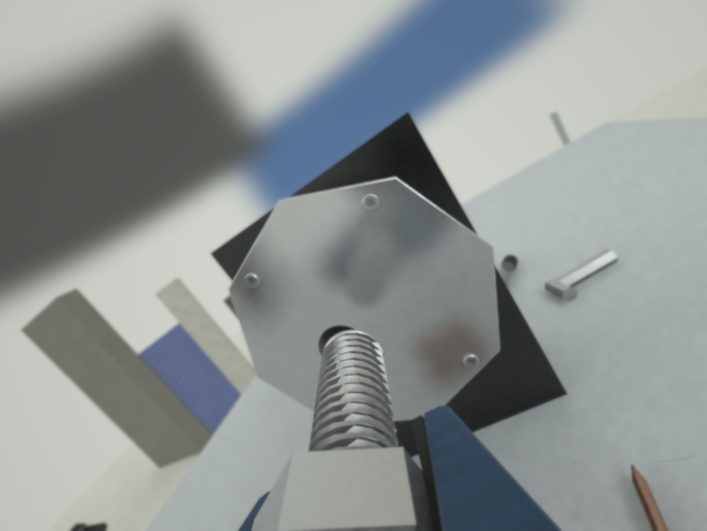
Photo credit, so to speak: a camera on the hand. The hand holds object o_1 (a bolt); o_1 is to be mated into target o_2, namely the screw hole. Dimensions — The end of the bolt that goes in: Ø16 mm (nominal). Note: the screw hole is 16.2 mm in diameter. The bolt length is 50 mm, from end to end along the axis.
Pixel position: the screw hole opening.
[342, 346]
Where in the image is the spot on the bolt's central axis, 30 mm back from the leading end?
[353, 458]
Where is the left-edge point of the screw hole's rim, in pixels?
[318, 341]
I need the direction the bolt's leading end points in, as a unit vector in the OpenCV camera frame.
[0.00, -0.34, 0.94]
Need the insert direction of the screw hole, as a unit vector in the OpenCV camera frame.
[0.10, -0.32, 0.94]
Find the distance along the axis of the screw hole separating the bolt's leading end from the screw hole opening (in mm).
22.9 mm
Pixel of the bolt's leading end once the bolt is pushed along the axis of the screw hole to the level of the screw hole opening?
[359, 315]
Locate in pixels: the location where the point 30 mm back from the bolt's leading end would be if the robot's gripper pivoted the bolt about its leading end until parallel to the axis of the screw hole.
[336, 454]
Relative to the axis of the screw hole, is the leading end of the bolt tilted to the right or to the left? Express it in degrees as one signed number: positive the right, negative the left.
-6
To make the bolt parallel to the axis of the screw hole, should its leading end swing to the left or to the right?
Right
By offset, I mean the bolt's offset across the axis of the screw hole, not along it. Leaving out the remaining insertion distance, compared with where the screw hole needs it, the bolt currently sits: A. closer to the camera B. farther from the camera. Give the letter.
A
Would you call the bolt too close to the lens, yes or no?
Yes
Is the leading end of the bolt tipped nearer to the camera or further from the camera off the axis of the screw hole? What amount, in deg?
0°
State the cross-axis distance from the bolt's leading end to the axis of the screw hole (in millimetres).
13.4 mm
